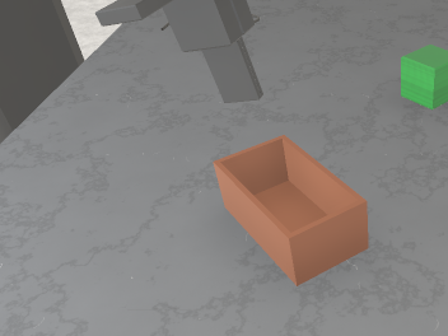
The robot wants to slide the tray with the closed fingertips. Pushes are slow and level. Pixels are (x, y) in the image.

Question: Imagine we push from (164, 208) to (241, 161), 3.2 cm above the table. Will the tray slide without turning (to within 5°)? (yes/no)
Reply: no
